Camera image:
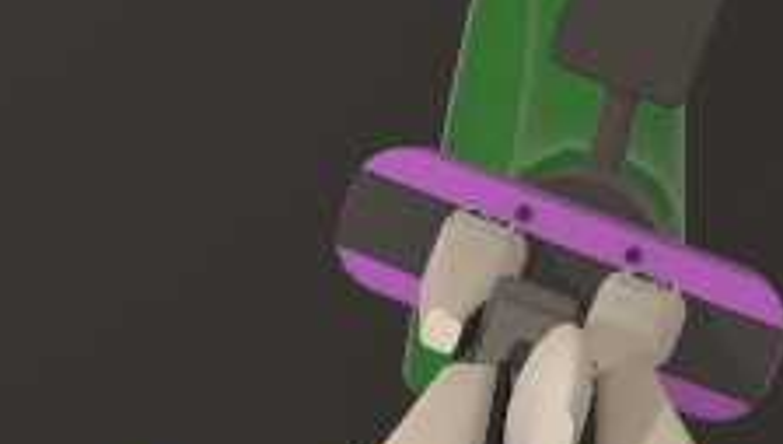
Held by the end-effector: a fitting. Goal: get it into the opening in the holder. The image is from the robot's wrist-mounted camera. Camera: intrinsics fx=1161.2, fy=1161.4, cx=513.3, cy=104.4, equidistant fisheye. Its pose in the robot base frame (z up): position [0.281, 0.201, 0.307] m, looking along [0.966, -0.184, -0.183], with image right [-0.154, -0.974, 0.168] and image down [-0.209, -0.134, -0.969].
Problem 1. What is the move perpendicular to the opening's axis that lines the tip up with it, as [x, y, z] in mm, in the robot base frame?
[-2.0, 3.0, -17.1]
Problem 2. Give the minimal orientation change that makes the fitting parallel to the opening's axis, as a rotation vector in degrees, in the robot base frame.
[0, -1, 0]
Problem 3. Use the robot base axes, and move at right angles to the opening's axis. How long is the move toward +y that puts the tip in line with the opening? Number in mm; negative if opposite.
+3.0
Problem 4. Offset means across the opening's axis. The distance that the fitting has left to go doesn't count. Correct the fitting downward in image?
Yes
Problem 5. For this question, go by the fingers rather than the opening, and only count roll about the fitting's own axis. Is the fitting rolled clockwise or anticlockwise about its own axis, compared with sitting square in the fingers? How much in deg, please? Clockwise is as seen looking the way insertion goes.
20 degrees clockwise
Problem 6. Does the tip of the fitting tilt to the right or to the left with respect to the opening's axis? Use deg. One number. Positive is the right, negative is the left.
-1
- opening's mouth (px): (519,357)
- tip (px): (545,353)
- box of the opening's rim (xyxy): [505, 338, 532, 375]
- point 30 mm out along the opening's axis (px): (514,399)
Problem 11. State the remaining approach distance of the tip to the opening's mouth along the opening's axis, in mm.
Hard to tell when looking along the axis: roughly 56 to 80 mm. A look from the side would settle it.
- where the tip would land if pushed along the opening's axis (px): (547,276)
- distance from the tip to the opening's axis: 17.5 mm
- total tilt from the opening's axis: 2 degrees
